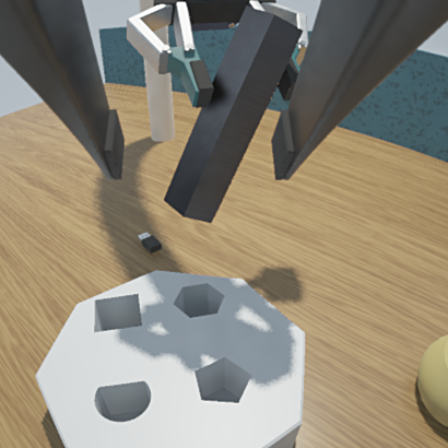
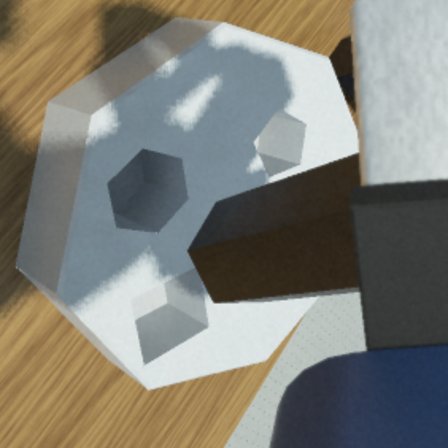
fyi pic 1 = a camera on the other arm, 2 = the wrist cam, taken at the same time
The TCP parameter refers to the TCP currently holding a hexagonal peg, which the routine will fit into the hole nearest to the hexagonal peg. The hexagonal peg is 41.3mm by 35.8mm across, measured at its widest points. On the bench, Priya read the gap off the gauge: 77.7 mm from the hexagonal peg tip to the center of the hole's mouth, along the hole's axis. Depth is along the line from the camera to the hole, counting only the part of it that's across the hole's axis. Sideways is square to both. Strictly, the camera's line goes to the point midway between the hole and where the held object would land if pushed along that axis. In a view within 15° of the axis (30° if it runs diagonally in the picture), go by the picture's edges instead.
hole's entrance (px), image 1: (199, 299)
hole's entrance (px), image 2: (150, 191)
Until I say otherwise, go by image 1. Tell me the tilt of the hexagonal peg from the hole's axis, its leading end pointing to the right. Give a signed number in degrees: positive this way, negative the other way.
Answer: -25
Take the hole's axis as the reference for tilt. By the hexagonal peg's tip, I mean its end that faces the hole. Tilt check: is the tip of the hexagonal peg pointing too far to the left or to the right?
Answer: left
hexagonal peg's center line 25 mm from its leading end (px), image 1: (204, 175)
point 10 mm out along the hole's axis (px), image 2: (162, 197)
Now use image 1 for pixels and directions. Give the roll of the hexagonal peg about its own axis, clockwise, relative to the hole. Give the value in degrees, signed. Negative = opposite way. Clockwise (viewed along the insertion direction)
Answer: -4
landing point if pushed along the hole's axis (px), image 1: (195, 290)
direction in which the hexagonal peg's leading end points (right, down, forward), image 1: [-0.37, 0.78, 0.50]
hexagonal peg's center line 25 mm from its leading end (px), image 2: (279, 243)
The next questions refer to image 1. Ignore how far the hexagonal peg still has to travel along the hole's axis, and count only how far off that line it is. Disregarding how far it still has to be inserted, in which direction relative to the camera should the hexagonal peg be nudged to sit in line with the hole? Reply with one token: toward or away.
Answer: toward
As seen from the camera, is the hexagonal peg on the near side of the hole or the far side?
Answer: far
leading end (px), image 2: (241, 252)
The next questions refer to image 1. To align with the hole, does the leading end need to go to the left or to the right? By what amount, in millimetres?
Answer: right, 2.4 mm
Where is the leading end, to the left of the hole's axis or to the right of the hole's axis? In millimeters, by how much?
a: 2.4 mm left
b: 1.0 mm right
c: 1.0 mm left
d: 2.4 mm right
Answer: a
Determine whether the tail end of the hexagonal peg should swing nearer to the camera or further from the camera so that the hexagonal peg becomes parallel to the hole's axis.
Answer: nearer
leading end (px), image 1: (190, 206)
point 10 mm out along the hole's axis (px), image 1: (198, 290)
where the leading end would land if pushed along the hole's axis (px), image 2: (127, 201)
